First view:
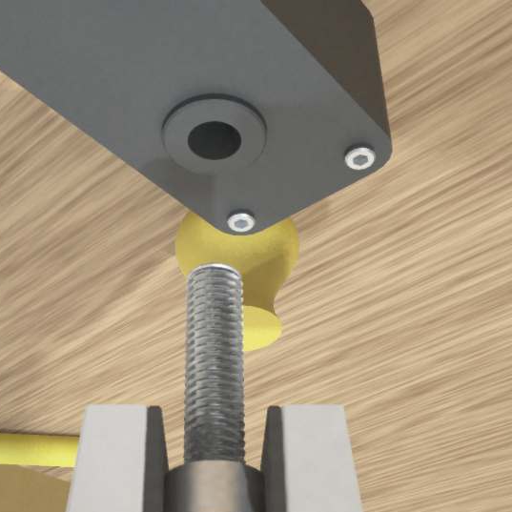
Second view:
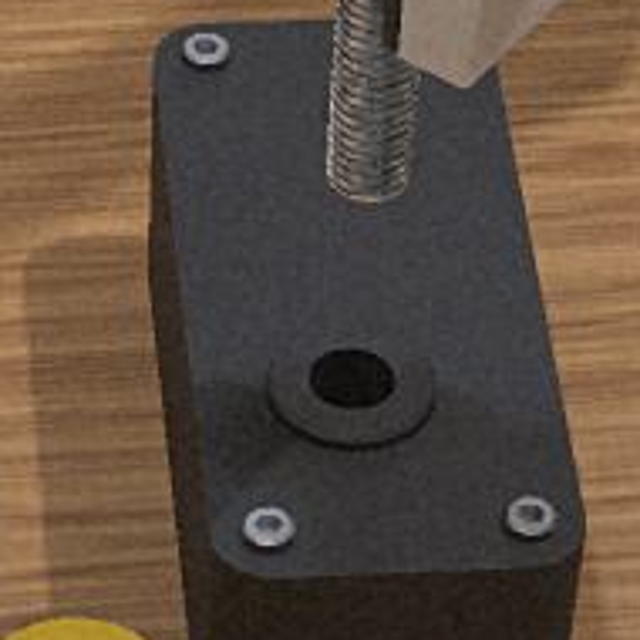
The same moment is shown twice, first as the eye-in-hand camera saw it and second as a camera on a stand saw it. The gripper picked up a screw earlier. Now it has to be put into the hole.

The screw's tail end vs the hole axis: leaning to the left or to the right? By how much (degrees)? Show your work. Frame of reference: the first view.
Tip at (214, 277)
30 mm back along its center line: (214, 478)
If it were straight, that would be at (214, 478)
The difference has a component of 0.1 px to the right
At about 8.16 px/mm, that's 0.1 / 8.16 = 0.0 mm
Its tail end leans asin(0.0 / 30) = 0° that way
Final answer: 0 degrees
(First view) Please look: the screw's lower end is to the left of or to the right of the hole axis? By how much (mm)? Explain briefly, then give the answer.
Tip at (214, 277), hole at (214, 141)
Gap along the axis ≈ 26.2 mm
Pushed straight in, it lands at (214, 141)
Its miss has a component of 0.1 px to the right
Scale that way ≈ 6.36 px/mm
Offset = 0.1 / 6.36 = 0.0 mm
Final answer: 0.0 mm
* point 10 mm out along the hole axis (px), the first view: (214, 189)
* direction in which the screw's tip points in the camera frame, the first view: [0.00, -0.86, 0.51]
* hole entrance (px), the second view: (352, 378)
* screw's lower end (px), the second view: (367, 175)
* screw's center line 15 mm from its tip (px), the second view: (377, 49)
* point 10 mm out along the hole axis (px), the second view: (357, 303)
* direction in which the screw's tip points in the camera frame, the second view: [-0.06, 0.65, 0.76]
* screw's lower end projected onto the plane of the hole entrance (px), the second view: (352, 379)
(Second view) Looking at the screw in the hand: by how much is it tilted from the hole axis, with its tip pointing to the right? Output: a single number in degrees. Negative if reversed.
0
